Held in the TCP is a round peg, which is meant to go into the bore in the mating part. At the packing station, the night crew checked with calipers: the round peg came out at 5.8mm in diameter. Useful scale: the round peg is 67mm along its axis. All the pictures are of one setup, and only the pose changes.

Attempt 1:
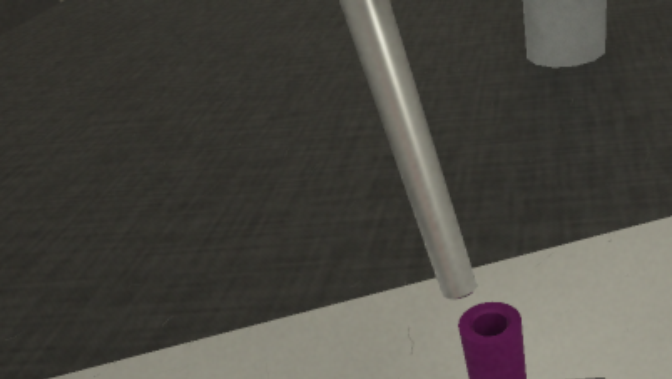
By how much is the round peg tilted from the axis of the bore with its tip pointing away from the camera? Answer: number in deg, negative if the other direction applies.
-14
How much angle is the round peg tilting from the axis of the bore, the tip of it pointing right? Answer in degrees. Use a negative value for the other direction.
8
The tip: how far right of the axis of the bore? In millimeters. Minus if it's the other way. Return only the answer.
-4.0

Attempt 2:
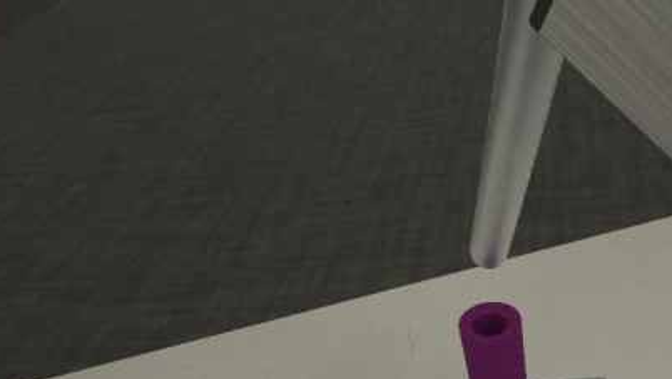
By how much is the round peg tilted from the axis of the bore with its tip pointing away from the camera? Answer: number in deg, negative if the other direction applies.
30
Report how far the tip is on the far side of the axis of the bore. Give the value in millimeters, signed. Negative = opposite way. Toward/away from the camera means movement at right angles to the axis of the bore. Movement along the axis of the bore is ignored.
1.3
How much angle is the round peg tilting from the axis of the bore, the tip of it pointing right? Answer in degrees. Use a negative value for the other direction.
-9
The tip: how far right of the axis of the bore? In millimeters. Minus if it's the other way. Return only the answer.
1.3

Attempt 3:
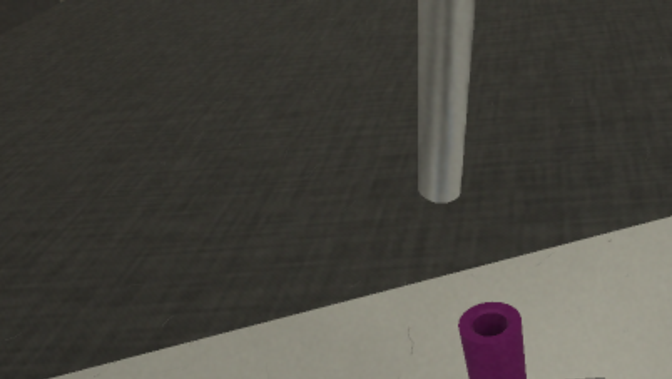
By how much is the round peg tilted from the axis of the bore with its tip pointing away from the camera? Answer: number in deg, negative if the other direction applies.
11
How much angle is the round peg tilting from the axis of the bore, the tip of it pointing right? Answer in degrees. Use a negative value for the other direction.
-11
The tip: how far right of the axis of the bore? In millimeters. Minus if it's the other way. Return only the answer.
-4.3

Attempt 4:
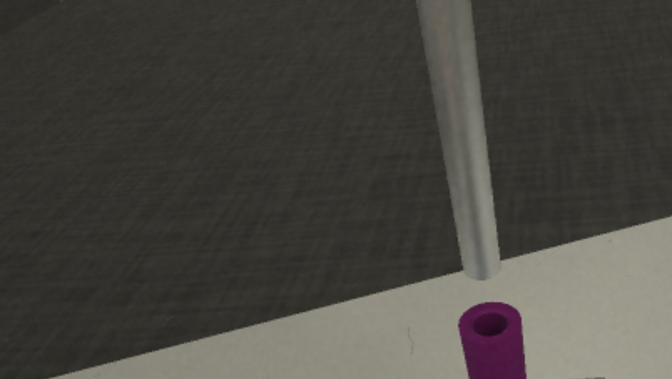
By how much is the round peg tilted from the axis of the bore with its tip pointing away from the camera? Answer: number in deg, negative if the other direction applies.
0
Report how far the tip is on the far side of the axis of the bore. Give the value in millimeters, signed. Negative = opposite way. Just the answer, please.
0.0
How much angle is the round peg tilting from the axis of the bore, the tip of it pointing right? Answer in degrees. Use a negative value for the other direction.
0
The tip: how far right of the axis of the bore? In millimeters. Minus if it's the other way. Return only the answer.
0.0

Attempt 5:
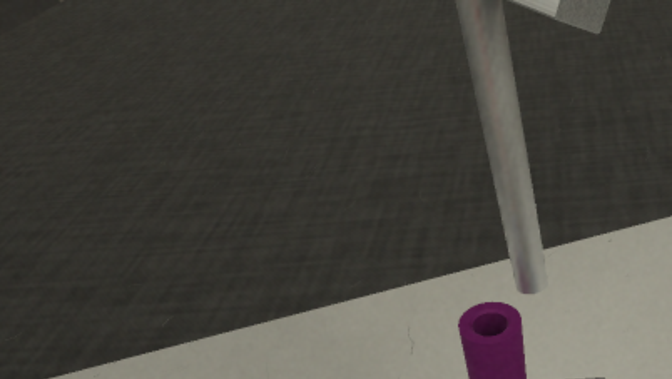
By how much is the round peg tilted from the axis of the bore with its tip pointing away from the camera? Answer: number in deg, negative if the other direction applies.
-6
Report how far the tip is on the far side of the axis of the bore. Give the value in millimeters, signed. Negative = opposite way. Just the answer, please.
7.7
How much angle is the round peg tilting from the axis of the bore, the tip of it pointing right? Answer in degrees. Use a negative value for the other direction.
6
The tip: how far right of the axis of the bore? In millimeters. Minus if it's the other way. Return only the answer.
8.0
